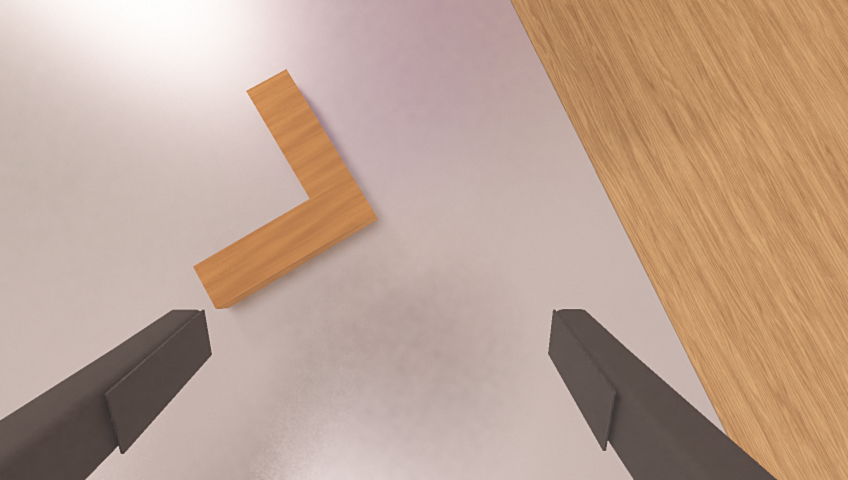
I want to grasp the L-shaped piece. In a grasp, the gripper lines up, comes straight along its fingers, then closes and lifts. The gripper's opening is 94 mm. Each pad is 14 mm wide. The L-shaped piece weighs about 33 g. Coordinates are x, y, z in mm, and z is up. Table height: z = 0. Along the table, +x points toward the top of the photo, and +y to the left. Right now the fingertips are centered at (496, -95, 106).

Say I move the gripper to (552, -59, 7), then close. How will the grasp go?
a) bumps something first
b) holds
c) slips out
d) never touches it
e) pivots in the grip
b

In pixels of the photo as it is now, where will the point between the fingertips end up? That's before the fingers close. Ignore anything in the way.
(332, 211)

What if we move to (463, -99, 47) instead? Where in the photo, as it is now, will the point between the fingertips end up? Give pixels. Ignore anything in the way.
(400, 403)

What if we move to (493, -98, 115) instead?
(387, 349)

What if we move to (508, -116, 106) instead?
(454, 288)

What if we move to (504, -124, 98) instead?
(480, 302)

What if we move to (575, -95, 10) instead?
(399, 170)

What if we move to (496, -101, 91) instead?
(402, 328)

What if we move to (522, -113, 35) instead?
(434, 262)
